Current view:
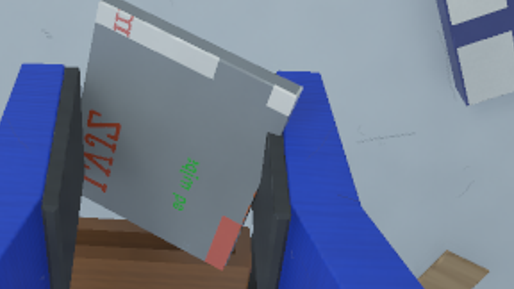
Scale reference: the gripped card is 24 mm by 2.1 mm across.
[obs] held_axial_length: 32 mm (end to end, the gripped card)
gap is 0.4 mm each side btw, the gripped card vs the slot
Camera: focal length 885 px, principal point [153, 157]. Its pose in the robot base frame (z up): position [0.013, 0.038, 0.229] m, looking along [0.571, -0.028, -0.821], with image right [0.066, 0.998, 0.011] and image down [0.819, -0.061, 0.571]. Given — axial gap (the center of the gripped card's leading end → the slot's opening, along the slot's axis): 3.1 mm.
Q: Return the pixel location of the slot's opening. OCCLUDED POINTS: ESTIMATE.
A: [144, 240]

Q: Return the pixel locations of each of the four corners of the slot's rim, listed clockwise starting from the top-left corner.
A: [54, 227], [234, 237], [235, 253], [51, 243]

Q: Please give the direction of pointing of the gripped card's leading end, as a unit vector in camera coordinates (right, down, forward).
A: [-0.19, 0.66, 0.72]

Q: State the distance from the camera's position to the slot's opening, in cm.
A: 12.1 cm

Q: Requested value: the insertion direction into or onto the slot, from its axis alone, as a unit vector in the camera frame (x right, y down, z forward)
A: [-0.05, 0.71, 0.70]

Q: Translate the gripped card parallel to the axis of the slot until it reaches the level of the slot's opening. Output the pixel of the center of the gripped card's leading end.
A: [144, 238]

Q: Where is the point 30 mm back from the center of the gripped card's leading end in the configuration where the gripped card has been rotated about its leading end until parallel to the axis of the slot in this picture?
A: [156, 44]

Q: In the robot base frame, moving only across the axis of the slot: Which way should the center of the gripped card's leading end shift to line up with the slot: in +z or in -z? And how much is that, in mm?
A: +z, 0.4 mm

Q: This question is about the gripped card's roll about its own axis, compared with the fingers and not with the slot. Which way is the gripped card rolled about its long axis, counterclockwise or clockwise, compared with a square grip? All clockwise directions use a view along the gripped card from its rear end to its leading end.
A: Clockwise

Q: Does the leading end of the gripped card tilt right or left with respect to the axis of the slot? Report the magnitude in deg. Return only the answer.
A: Left, 8°

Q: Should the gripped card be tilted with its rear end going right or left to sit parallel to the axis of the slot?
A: Left

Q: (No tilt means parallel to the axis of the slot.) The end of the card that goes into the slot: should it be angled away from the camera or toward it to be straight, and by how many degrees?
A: Toward the camera, 3°

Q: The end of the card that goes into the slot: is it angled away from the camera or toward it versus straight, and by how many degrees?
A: Away from the camera, 3°

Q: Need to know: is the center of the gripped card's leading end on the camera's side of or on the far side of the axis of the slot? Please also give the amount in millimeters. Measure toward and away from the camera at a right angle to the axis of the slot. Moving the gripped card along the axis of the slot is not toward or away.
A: Far side, 0.4 mm

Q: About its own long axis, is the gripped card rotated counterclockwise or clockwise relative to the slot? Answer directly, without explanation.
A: Clockwise

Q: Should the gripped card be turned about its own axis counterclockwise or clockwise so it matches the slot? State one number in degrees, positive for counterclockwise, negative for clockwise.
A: 25

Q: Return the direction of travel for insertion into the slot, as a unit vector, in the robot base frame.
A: [0.98, -0.11, -0.17]

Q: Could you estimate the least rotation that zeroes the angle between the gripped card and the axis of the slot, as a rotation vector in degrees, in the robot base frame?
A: [1, -3, 8]
